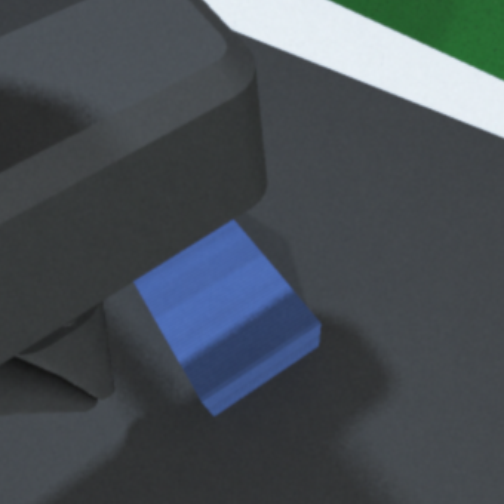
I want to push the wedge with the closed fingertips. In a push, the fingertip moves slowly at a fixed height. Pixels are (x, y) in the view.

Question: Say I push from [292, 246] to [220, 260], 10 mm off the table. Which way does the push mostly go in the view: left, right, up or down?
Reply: left

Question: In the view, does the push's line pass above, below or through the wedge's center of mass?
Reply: Above it

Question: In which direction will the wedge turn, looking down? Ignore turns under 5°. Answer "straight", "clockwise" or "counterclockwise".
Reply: counterclockwise
